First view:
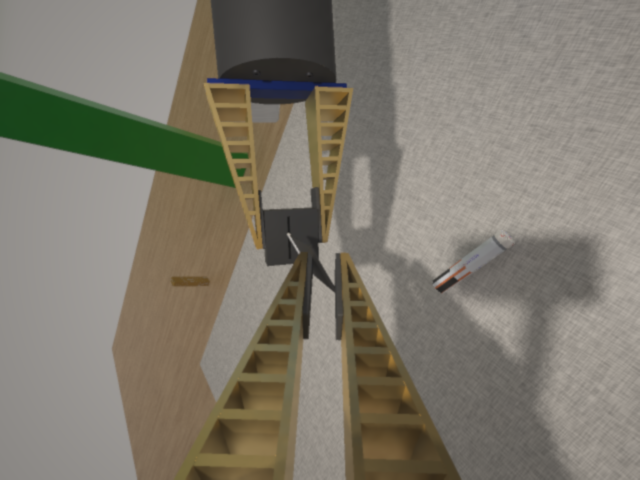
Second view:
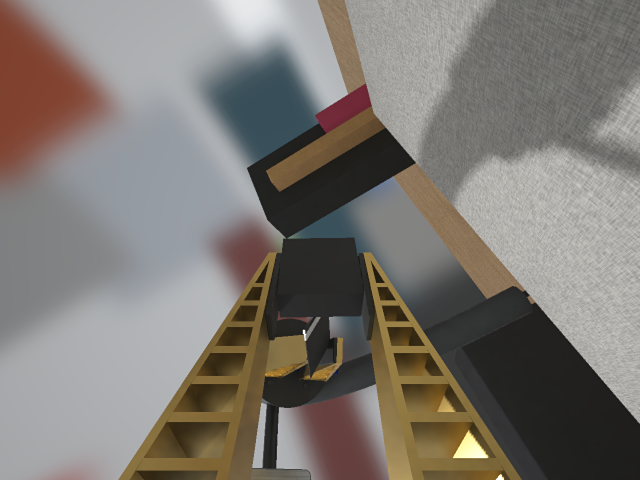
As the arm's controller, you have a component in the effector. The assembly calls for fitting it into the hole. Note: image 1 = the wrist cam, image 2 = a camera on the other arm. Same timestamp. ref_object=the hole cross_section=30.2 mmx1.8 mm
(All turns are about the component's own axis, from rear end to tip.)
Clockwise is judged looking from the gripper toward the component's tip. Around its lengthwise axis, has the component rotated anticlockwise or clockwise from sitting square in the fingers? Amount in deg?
Anticlockwise, 31 degrees
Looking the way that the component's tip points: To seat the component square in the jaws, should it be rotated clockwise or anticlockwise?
Clockwise
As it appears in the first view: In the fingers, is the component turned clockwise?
No
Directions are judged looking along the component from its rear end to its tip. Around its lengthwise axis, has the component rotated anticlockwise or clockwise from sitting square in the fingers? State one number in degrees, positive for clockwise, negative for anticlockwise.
-31
